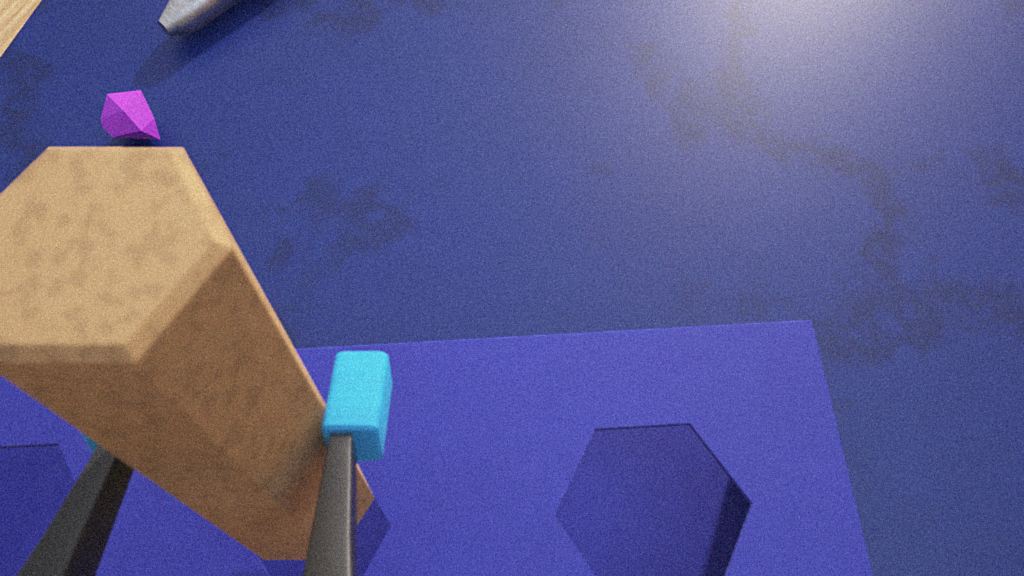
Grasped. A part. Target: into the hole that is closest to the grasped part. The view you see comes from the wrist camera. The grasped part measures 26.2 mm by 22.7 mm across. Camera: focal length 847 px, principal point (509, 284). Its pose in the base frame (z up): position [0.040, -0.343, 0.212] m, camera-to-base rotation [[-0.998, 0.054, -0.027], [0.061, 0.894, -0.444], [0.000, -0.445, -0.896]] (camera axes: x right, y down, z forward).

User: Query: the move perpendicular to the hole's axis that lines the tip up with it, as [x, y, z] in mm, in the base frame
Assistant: [0.0, 3.5, 0.0]
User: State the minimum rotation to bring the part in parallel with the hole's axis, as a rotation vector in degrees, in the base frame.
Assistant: [-1, 0, 0]
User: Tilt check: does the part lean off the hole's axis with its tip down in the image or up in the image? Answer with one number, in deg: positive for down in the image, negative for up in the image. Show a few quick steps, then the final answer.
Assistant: Tip at (307, 499)
50 mm back along its center line: (233, 414)
If it were straight, that would be at (230, 422)
The difference has a component of 7.5 px up in the image
At about 6.97 px/mm, that's 7.5 / 6.97 = 1.1 mm
Its back end leans asin(1.1 / 50) = 1° that way, so its tip points down in the image
=> +1
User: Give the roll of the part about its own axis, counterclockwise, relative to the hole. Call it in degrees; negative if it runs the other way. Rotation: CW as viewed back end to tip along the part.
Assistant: -3
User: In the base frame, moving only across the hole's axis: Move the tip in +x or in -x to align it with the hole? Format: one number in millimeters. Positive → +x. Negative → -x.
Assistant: 0.0
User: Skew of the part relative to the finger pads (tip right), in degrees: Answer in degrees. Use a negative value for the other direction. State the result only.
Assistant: 0
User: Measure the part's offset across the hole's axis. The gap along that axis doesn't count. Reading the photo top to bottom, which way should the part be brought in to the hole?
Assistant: Toward the bottom
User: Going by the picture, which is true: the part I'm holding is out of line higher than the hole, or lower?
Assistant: higher
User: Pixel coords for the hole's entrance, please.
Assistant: (319, 529)
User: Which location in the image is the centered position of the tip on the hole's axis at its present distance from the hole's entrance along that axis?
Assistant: (306, 518)
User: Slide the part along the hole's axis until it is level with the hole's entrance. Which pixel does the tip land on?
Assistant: (319, 512)
